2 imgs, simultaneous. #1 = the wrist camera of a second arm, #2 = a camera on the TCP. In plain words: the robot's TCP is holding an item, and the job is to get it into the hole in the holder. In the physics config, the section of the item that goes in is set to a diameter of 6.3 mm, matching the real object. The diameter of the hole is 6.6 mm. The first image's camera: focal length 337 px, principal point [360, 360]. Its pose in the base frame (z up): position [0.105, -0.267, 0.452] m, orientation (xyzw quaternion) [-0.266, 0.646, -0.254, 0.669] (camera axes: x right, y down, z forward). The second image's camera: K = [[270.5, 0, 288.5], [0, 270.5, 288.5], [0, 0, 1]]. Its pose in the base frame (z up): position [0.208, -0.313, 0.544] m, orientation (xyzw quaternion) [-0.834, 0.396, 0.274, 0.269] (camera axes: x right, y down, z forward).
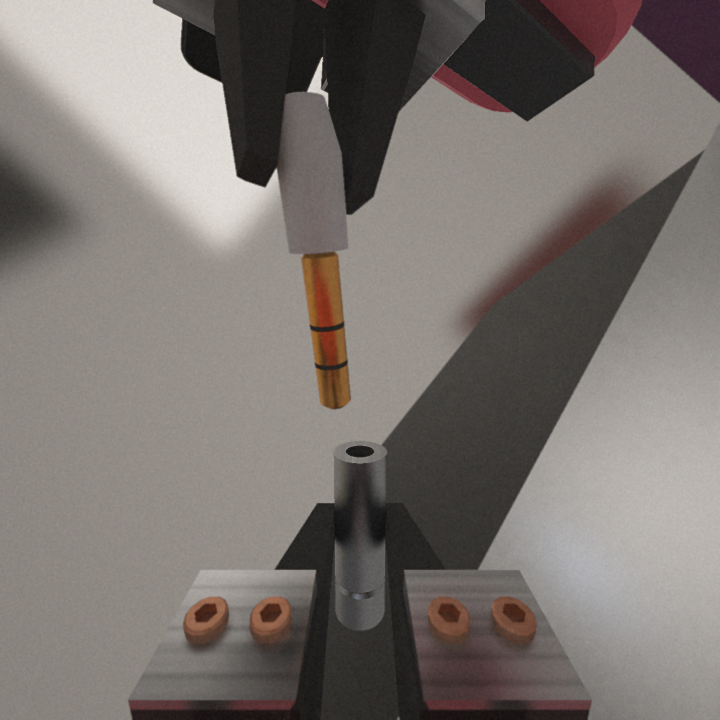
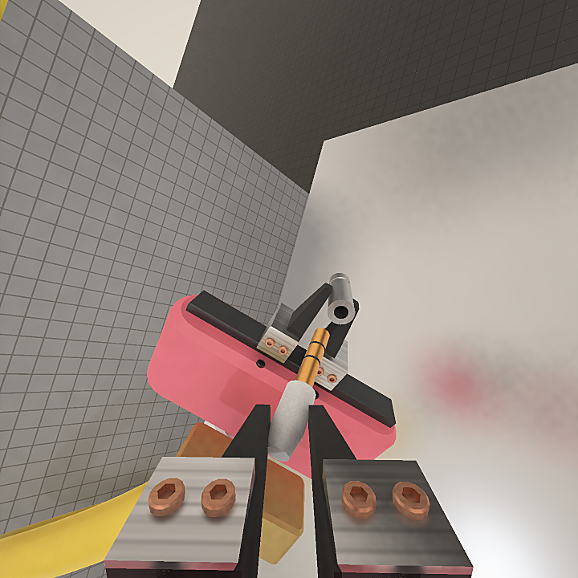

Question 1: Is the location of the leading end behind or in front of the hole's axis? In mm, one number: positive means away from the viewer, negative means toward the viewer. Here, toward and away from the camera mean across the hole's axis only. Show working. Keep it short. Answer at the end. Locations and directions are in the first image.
The first image: leading end at [335, 403], hole at [360, 451]
The second image: leading end at [322, 332], hole at [341, 312]
Let g be the gap along the axis, d the offset away from the first image's camera, and s the offset to the right in the first image
s ≈ -5.2 mm
In the first image it looks 9.4 mm out along the axis: 0.92 g + 0.4 d + 0.01 s = 9.4
In the second image it looks 8.1 mm out along the axis: 0.43 g - 0.75 d + 0.51 s = 8.1
Solving: g = 13.2 mm, d = -6.8 mm
=> -6.8
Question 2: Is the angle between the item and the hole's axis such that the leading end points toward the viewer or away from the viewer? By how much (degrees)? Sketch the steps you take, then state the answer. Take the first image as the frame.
If it were straight, the item would be seen about 74° from end-on
It's seen about 59° from end-on
Its rear end leans 74 - 59 = 15° toward the viewer, so its leading end points away from the viewer
=> 15 deg away
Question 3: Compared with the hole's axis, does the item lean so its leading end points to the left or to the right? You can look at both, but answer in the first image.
Right
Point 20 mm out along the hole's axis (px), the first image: [359, 365]
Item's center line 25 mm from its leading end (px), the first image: [322, 280]
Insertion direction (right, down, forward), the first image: [0.00, 0.99, 0.15]
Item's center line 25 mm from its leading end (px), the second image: [305, 379]
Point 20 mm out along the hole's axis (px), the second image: [342, 334]
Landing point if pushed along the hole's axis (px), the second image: [323, 318]
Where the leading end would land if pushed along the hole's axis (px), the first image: [336, 465]
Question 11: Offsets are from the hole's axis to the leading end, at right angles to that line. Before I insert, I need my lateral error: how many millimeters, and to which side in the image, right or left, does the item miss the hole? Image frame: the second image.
7.8 mm, left
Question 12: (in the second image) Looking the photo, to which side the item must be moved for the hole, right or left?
Right
